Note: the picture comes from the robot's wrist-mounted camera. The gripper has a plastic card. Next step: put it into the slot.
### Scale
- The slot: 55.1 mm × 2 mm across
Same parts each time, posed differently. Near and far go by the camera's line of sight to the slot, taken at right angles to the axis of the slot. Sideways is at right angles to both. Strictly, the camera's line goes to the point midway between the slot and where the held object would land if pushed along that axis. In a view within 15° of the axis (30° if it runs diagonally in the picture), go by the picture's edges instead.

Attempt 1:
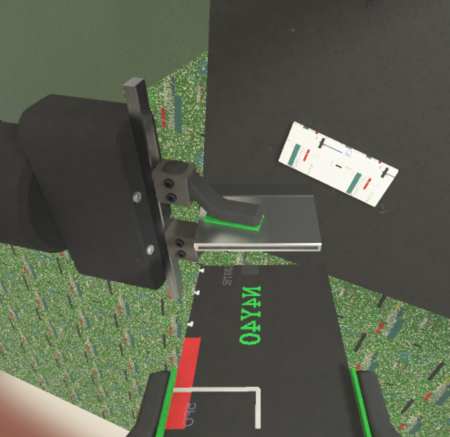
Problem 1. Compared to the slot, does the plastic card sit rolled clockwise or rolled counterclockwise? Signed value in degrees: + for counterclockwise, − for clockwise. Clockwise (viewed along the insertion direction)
1
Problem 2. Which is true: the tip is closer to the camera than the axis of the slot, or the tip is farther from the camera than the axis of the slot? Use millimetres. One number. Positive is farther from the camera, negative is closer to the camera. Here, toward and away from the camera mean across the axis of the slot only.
-1.3
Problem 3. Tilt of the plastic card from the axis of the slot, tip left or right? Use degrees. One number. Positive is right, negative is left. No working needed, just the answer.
0

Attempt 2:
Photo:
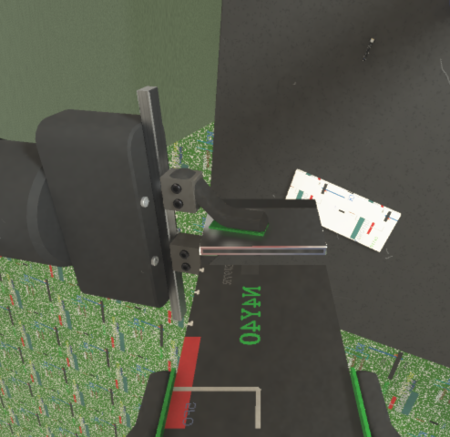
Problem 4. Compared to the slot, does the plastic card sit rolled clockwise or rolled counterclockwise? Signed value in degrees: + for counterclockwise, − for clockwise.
0
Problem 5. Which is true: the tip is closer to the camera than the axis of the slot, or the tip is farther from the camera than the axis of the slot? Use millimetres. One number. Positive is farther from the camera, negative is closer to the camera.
0.0
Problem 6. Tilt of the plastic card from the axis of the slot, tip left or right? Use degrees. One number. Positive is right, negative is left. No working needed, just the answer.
0

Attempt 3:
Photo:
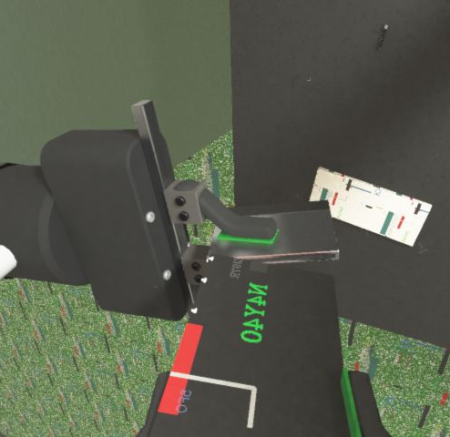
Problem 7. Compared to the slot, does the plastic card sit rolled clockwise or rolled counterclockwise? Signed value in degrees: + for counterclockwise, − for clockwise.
-15
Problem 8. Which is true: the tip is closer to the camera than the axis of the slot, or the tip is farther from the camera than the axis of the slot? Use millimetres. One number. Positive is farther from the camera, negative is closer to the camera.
0.5
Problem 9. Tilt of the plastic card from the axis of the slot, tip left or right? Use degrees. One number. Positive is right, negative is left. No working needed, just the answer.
2

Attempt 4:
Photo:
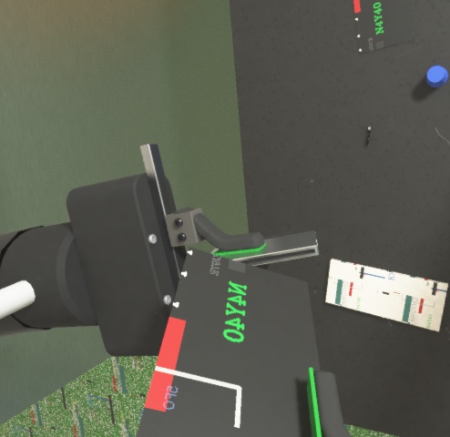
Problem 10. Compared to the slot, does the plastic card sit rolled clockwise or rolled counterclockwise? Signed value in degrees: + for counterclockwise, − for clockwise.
-33
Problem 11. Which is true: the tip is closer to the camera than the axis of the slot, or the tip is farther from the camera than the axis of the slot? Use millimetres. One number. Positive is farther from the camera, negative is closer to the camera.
-1.6
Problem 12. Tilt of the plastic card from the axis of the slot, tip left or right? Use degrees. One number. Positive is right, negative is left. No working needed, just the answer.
-14

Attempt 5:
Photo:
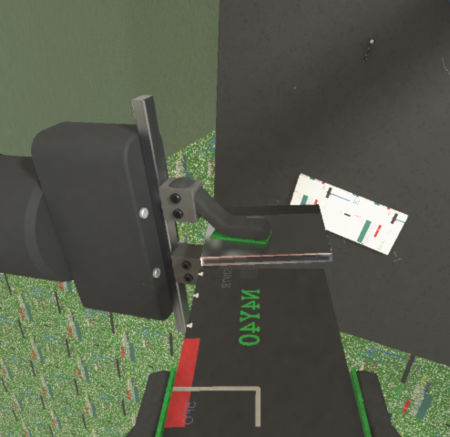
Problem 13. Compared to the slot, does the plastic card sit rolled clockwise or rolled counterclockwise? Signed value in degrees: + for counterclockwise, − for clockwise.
-2
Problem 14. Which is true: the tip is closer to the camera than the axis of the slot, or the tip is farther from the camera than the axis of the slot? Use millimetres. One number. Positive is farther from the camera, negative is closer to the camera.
2.0
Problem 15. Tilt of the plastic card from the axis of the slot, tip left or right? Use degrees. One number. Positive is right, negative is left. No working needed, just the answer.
0

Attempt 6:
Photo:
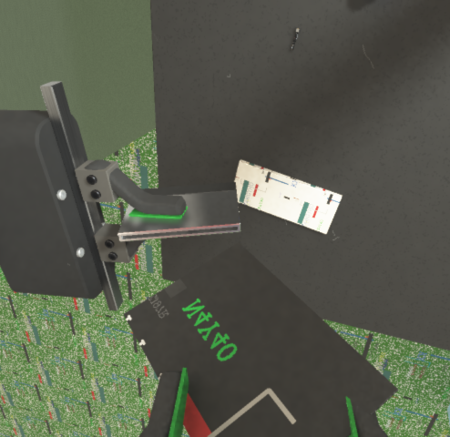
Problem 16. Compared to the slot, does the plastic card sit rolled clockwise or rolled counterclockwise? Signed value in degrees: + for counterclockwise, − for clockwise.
12
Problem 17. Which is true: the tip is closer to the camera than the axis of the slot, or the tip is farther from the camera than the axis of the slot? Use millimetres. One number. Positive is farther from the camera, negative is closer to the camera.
-1.0
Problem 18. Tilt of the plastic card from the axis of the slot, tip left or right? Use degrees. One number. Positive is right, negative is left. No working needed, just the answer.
-29

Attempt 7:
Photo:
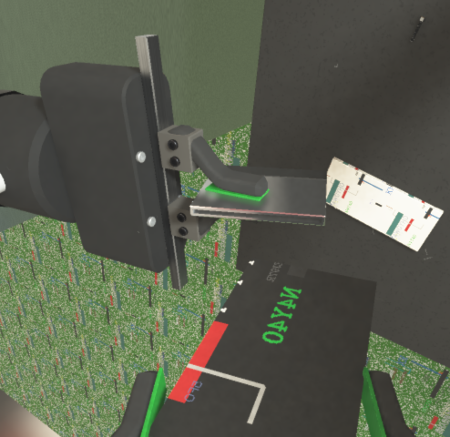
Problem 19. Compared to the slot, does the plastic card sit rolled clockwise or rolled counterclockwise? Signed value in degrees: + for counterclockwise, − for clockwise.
0
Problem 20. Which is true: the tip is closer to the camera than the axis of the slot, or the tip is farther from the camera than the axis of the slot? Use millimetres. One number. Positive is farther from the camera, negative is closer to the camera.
17.2
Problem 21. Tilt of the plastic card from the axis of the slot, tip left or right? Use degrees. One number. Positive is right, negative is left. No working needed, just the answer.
9
